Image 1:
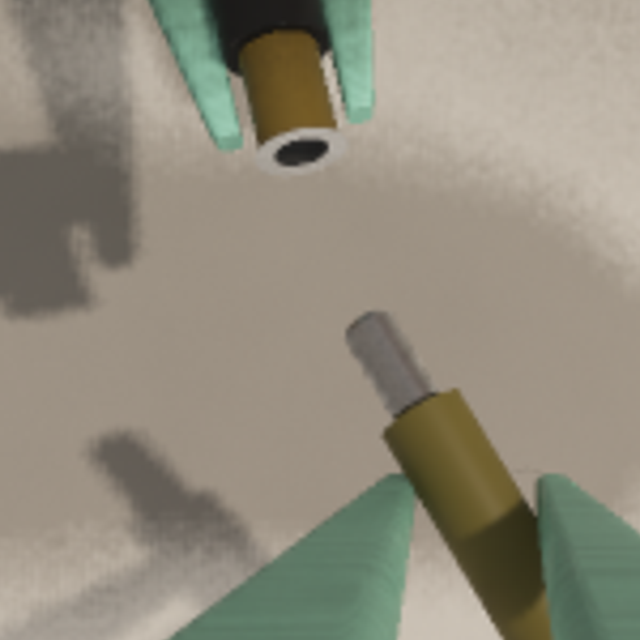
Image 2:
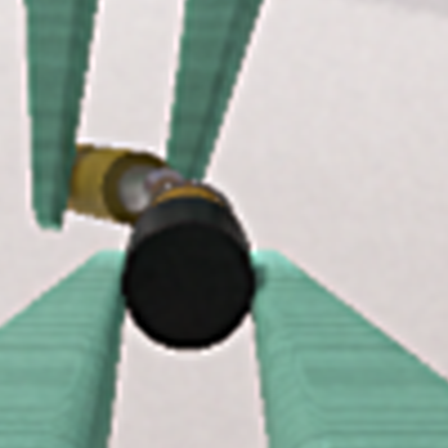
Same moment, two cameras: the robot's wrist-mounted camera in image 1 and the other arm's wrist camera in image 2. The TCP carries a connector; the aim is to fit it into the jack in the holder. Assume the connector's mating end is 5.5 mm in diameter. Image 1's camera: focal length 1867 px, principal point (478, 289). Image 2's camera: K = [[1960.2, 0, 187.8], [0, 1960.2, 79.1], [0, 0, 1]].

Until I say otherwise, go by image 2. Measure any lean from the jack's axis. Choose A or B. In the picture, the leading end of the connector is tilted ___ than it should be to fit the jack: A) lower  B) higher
B

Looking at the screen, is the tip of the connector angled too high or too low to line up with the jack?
Too high

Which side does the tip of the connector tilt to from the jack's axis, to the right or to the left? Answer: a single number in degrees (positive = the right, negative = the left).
17.2

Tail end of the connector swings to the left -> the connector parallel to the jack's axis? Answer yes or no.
no

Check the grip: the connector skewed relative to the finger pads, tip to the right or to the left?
right
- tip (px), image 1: (364, 319)
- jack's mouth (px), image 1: (301, 152)
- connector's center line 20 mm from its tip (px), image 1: (467, 491)
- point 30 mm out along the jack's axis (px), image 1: (364, 420)
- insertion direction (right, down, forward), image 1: [-0.24, -0.89, 0.38]
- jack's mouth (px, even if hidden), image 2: (188, 229)
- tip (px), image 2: (167, 194)
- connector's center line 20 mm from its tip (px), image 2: (118, 185)
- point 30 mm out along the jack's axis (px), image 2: (188, 175)
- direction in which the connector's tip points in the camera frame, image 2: [0.29, 0.00, -0.96]
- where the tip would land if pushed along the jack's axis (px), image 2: (165, 231)
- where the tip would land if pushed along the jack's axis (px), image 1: (322, 148)

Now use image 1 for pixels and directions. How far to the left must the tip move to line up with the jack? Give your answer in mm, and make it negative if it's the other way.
2

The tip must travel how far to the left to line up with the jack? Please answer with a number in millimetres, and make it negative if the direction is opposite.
2

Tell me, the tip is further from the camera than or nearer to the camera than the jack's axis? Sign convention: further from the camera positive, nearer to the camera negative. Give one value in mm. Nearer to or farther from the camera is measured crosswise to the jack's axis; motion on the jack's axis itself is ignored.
0
